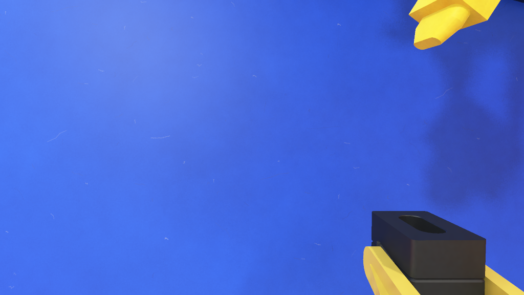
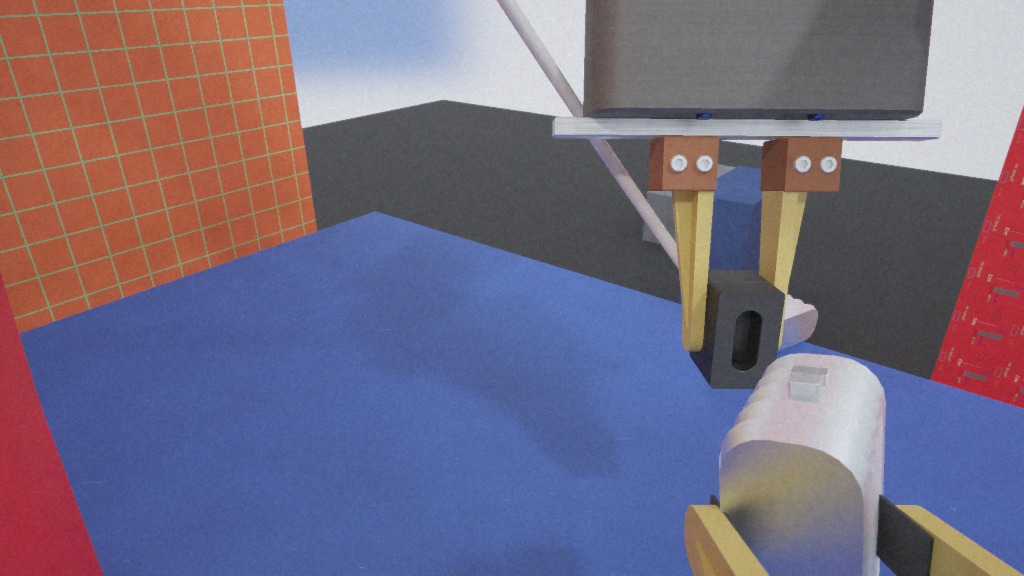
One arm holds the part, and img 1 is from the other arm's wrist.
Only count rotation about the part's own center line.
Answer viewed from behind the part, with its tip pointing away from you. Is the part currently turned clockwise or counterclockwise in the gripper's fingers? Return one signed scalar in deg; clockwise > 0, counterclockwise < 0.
-7.4
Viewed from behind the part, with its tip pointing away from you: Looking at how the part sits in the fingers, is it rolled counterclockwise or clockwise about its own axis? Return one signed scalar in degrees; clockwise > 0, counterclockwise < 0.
-7.4
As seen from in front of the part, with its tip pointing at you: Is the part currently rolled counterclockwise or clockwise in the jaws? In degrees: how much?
clockwise, 7.4°
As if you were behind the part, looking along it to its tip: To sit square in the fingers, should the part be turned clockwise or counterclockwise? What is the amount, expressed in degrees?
clockwise, 7.4°
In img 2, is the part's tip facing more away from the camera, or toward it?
away
